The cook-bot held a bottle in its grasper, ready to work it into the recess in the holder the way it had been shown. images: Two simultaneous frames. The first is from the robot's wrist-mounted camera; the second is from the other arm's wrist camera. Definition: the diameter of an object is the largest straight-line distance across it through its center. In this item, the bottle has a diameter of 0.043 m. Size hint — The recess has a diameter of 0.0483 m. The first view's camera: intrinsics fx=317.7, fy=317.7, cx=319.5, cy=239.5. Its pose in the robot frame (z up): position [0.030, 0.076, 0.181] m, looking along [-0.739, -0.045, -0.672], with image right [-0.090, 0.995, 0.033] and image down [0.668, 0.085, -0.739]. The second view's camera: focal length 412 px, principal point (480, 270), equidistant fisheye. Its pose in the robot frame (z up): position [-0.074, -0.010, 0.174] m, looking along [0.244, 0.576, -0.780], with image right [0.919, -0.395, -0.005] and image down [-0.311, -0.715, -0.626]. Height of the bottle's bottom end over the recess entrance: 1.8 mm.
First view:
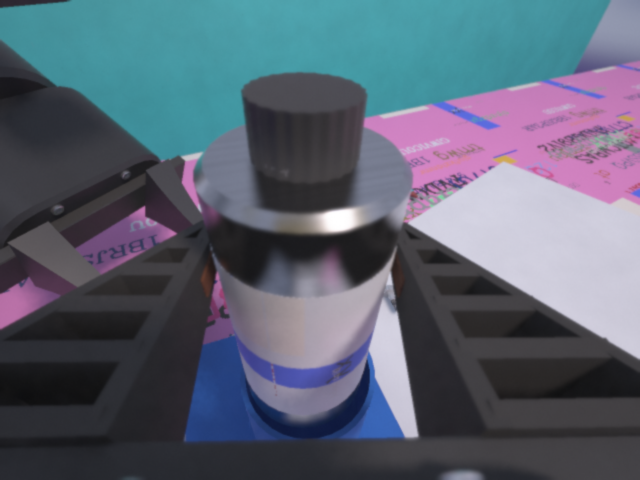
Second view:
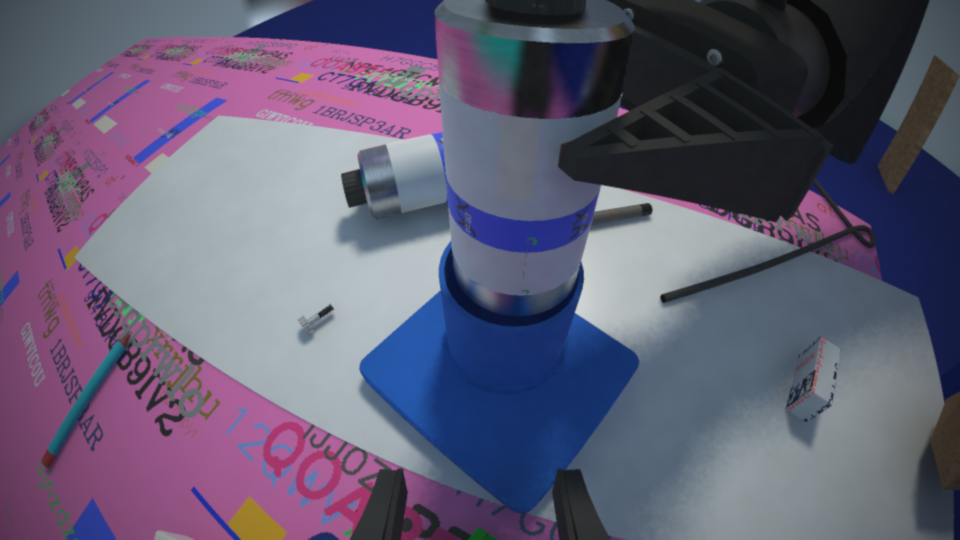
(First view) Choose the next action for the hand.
It's lined up and straight, so push it straight in.
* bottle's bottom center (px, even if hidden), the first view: (304, 367)
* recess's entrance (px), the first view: (308, 369)
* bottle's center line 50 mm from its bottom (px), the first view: (304, 284)
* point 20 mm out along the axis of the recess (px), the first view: (308, 342)
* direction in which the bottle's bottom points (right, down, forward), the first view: [-0.03, 0.74, 0.67]
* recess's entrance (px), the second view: (511, 268)
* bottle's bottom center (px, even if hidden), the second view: (515, 267)
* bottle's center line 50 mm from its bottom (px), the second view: (525, 147)
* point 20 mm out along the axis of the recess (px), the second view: (515, 228)
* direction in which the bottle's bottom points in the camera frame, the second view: [0.01, 0.62, 0.78]
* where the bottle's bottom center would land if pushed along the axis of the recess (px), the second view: (515, 270)
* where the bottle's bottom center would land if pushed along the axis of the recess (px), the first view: (304, 370)
